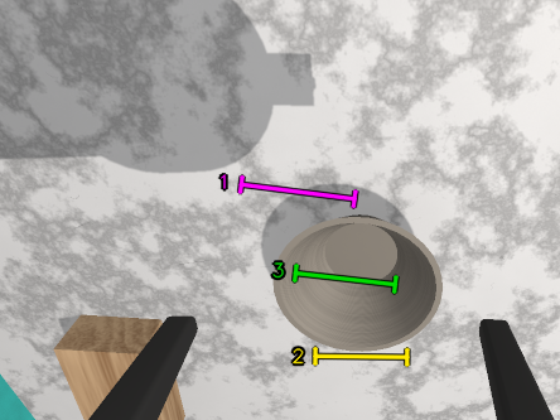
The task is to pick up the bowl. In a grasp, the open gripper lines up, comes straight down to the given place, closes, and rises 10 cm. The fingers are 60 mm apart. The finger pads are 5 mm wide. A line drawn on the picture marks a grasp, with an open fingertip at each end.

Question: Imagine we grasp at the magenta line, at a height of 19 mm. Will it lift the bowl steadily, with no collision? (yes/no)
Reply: no
